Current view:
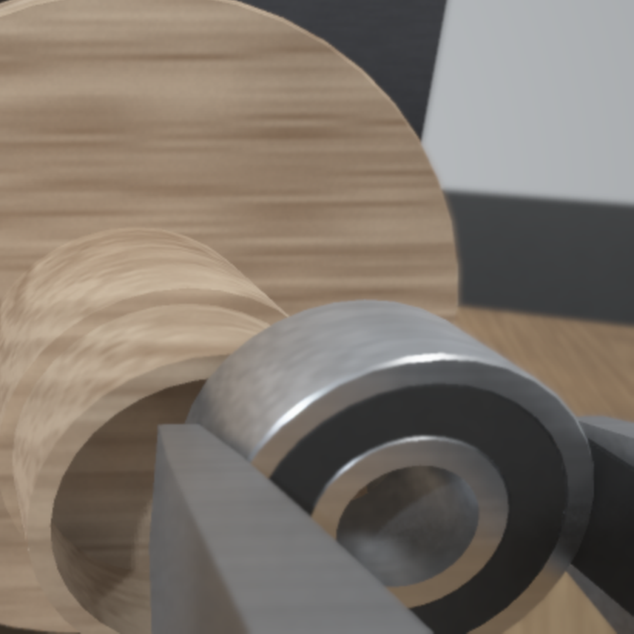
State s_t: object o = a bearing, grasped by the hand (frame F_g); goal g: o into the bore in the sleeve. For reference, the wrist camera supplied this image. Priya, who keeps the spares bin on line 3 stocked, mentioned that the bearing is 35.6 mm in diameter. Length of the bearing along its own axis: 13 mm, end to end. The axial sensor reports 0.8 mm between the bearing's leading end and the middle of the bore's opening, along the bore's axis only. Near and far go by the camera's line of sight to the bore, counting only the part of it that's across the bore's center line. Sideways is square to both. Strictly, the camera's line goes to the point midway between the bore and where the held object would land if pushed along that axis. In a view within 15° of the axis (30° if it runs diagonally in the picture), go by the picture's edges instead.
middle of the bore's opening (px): [209, 520]
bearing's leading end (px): [338, 451]
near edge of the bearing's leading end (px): [259, 332]
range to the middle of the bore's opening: 10.3 cm
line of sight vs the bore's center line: 41°
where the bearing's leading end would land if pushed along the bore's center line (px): [335, 447]
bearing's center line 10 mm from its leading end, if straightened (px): [389, 507]
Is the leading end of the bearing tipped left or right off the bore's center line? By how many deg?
0°
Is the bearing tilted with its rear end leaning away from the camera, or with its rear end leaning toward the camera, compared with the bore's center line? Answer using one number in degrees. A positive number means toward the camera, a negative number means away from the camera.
0
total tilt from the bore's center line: 0°
